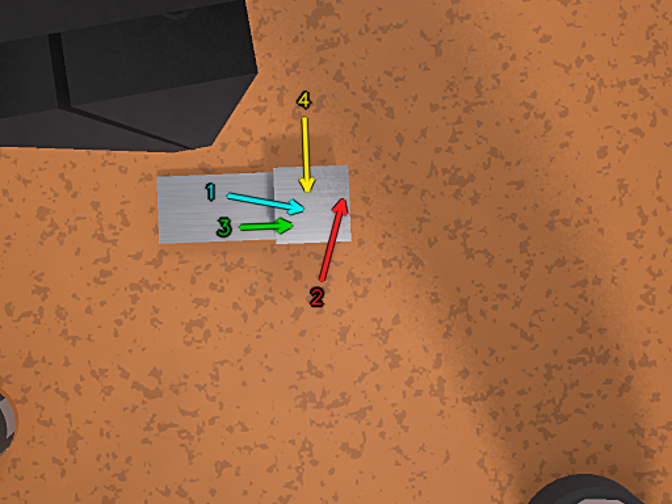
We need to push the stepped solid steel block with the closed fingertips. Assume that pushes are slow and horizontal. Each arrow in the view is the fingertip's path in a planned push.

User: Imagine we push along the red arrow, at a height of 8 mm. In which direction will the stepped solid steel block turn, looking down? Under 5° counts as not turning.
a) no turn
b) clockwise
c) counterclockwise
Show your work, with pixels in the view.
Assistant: The push goes from (322, 279) to (342, 201).
In the view, it goes mostly up.
The center of mass is at (280, 205).
The push's line passes right of the center of mass.
Pushing up, right of the center of mass, turns it counterclockwise.
Answer: c
